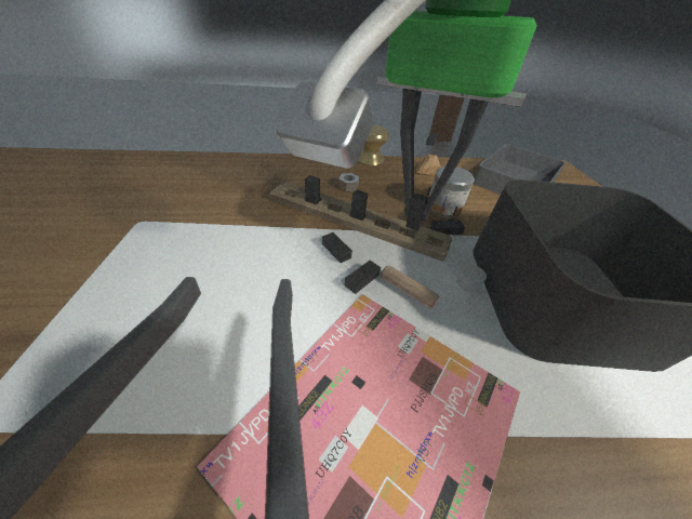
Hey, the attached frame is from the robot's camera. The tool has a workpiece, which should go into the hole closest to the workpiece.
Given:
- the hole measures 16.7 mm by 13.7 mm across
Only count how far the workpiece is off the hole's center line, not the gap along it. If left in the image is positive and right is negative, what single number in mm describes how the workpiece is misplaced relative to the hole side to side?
-3.8 mm
